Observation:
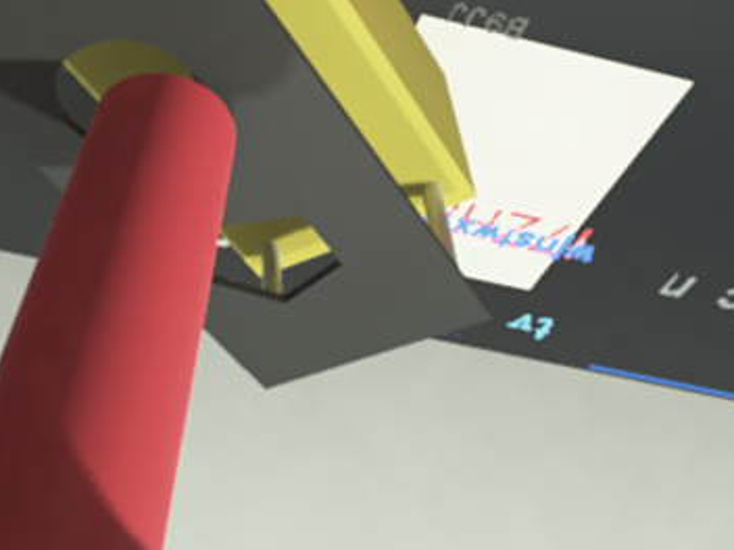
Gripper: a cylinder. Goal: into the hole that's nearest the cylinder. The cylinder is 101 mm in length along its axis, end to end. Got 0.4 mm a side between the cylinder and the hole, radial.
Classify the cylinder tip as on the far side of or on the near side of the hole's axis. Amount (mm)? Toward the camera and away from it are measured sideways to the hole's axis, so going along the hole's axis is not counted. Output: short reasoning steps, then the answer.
Tip at (164, 130), hole at (126, 98)
Gap along the axis ≈ 3.7 mm
Pushed straight in, it lands at (165, 116)
Its miss has a component of 13.0 px to the far side
Scale that way ≈ 4.19 px/mm
Offset = 13.0 / 4.19 = 3.1 mm
=> Far side, 3.1 mm
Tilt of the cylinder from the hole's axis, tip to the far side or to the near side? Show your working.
If it were straight, the cylinder would be seen about 43° from end-on
It's seen about 40° from end-on
Its tail end leans 43 - 40 = 3° to the near side, so its tip points to the far side
=> Far side
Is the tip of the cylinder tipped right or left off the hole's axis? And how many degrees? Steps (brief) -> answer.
Tip at (164, 130)
50 mm back along its center line: (97, 368)
If it were straight, that would be at (136, 387)
The difference has a component of 41.2 px left
At about 7.56 px/mm, that's 41.2 / 7.56 = 5.4 mm
Its tail end leans asin(5.4 / 50) = 6° that way, so its tip points right
=> Right, 6 degrees
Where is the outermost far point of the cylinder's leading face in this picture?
(156, 182)
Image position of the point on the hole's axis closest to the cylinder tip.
(123, 112)
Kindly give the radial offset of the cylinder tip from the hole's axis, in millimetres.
8.1 mm
